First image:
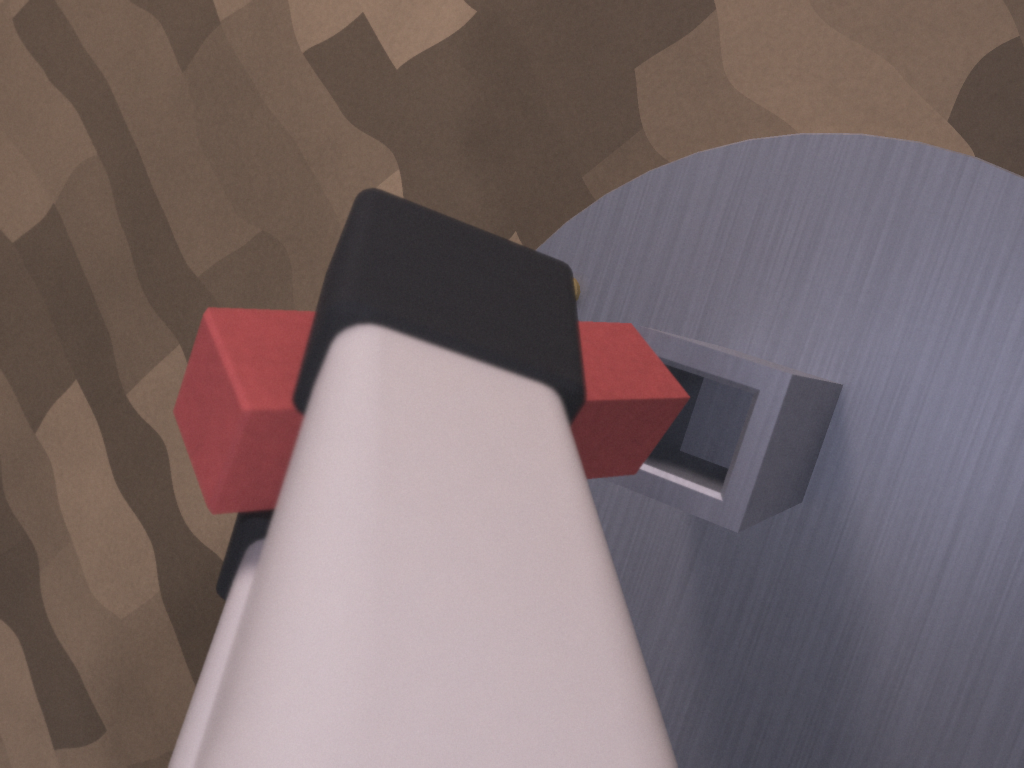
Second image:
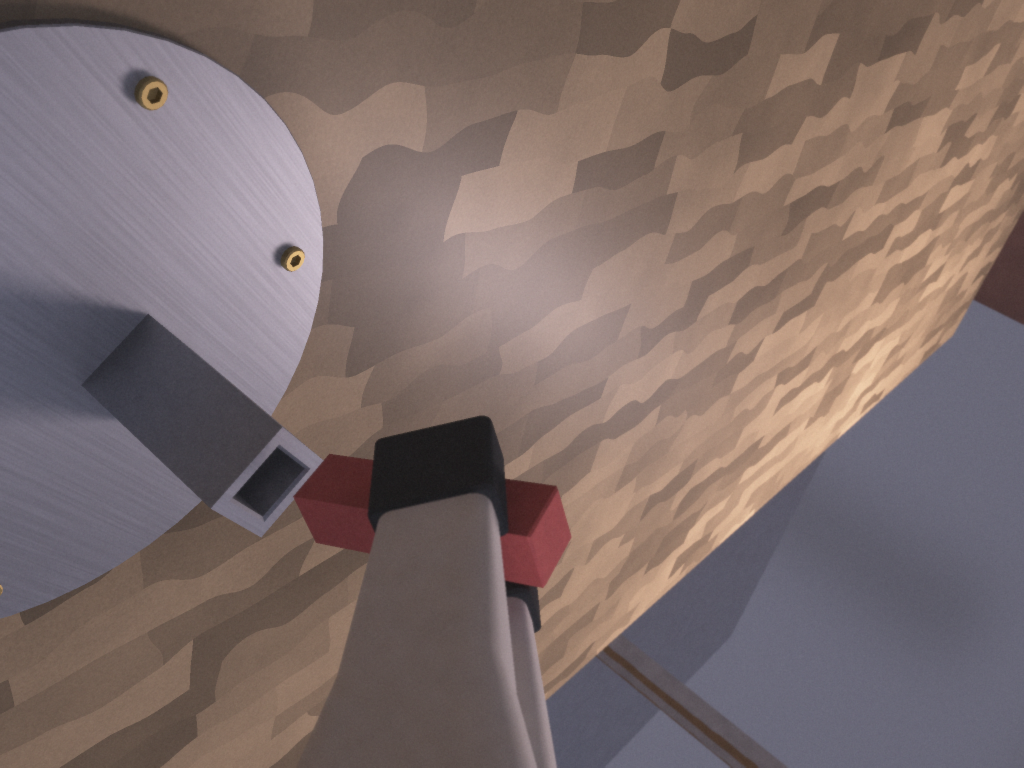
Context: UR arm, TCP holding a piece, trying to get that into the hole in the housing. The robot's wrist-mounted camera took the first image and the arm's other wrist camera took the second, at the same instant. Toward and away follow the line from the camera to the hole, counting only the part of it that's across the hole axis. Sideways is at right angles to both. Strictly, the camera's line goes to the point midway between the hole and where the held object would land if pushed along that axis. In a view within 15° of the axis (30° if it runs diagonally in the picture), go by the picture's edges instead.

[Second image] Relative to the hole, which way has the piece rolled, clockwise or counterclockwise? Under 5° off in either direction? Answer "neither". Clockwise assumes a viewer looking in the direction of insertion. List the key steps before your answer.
Across its tip, its midline runs from (302, 519) to (338, 476)
Matched to the hole, that would run from (309, 527) to (331, 468)
So it's rolled about 25° clockwise
Final answer: Clockwise
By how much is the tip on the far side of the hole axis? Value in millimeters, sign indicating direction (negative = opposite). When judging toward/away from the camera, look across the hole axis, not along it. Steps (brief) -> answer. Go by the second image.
The second image: tip at (320, 497), hole at (271, 484)
The first image: tip at (636, 398), hole at (686, 426)
Let g be the gap along the axis, d the offset away from the second image's camera, and s the offset downward in the second image
s ≈ -3.2 mm
In the second image it looks 6.6 mm out along the axis: 0.83 g + 0.55 d + 0.01 s = 6.6
In the first image it looks -2.6 mm across the axis (down is positive): -0.91 d + 0.42 s = -2.6
Solving: g = 7.1 mm, d = 1.4 mm
Final answer: 1.4
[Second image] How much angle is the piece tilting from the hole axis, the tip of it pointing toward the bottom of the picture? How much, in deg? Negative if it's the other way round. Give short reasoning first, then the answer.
Tip at (320, 497)
30 mm back along its center line: (497, 527)
If it were straight, that would be at (466, 624)
The difference has a component of 91.6 px toward the top of the picture
At about 7.61 px/mm, that's 91.6 / 7.61 = 12.0 mm
Its rear end leans asin(12.0 / 30) = 24° that way, so its tip points toward the bottom of the picture
Final answer: 24
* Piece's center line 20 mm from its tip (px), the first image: (444, 404)
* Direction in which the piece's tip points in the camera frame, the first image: [0.79, -0.01, 0.61]
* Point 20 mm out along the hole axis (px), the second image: (361, 564)
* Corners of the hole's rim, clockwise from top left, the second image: (278, 448), (306, 470), (264, 518), (233, 499)
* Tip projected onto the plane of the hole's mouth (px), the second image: (290, 471)
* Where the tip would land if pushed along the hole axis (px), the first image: (660, 399)
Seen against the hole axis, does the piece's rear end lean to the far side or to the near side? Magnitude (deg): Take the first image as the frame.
26° to the far side
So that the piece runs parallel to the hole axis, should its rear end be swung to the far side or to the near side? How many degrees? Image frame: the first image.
26° to the near side
